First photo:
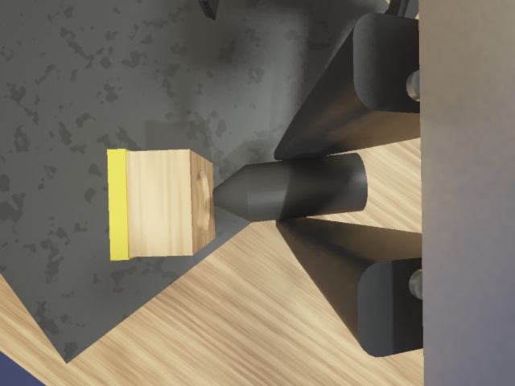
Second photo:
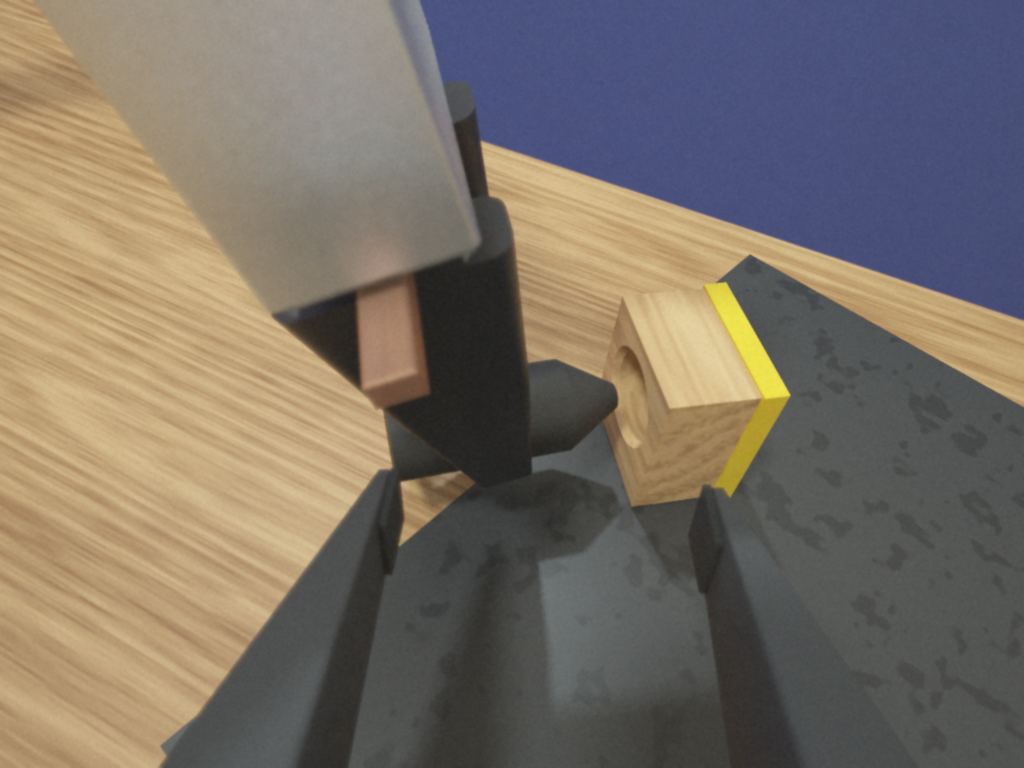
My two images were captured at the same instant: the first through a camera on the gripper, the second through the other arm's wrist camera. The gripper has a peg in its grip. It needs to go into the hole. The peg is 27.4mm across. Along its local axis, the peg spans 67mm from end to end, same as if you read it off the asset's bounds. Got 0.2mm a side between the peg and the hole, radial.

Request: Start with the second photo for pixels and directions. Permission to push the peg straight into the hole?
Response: No. Swing the peg's rear end 3° toward the top of the picture and 3° to the far side, pivoting on its tip. Move the peg 0.8 mm toward the bottom of the picture and 4.6 mm to the far side. Then push it straight in.
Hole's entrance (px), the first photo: [203, 202]
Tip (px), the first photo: [214, 197]
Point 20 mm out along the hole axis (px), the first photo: [244, 200]
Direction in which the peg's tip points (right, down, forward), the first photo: [-0.99, 0.11, 0.04]
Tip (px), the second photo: [613, 395]
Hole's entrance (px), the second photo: [628, 396]
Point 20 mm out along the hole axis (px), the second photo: [565, 403]
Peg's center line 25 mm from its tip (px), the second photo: [533, 409]
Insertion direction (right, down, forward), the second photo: [0.98, -0.10, 0.17]
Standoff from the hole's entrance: 6.4 mm
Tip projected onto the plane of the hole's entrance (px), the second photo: [633, 393]
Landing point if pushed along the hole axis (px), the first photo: [201, 197]
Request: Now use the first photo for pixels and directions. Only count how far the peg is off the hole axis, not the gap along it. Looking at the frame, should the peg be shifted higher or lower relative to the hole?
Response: Lower
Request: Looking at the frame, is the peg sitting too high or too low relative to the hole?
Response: Too high
